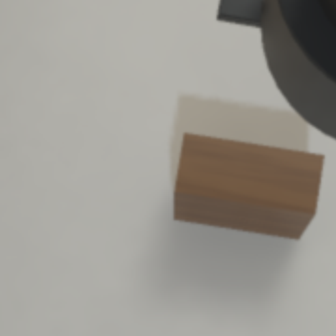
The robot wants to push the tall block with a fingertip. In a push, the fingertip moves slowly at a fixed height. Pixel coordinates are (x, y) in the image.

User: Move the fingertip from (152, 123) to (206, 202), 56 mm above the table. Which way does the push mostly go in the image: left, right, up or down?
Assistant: down

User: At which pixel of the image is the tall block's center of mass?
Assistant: (244, 189)

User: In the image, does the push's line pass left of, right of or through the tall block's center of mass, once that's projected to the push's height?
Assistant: Left of it

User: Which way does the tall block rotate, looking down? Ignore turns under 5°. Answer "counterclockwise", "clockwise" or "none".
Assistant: counterclockwise
